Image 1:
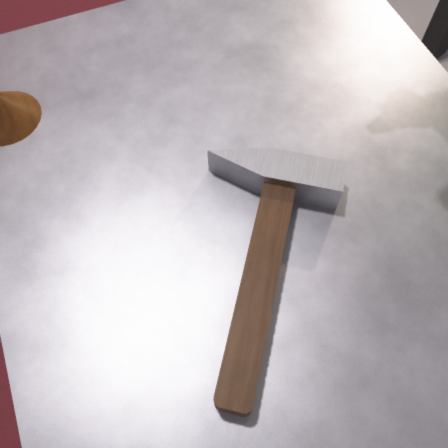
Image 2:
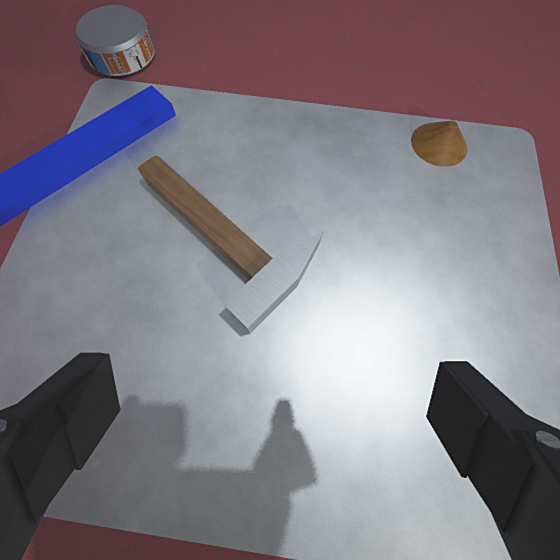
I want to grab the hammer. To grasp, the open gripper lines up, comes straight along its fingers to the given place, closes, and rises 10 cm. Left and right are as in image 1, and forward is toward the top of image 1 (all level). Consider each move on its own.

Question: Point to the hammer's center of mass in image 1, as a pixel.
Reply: [284, 185]

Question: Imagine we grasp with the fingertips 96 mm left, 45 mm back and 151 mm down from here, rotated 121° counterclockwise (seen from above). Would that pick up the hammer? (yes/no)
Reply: yes

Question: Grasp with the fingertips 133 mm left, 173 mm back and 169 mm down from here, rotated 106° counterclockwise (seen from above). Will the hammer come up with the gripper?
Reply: No
